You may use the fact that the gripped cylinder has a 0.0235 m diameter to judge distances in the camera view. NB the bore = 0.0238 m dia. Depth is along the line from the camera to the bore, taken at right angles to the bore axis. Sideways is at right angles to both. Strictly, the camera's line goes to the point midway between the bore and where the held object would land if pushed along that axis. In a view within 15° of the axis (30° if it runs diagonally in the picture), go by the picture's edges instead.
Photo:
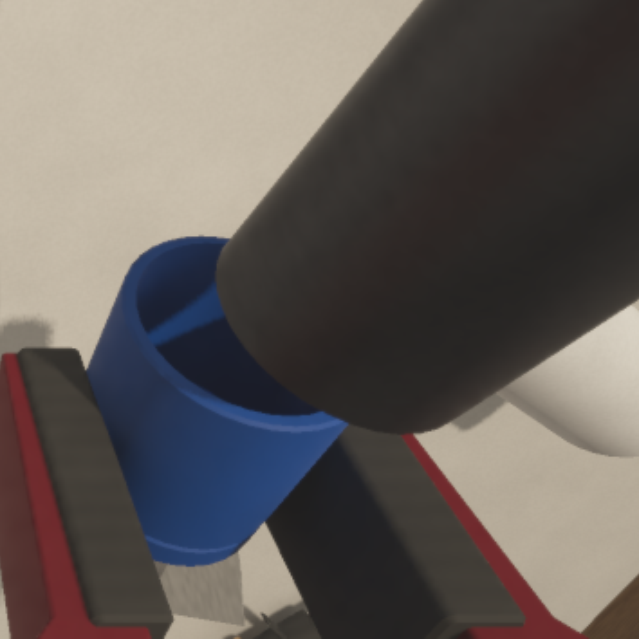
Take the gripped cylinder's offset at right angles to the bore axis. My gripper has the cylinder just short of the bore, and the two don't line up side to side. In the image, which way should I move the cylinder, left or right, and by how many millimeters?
Left, 6.7 mm
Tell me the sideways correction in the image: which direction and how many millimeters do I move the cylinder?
Left, 6.7 mm
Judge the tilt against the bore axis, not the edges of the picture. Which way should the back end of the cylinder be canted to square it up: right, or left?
It should be canted left.
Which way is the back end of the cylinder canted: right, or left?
It's canted right.
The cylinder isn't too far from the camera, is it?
No, it isn't.
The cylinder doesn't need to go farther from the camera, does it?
Yes, it does.
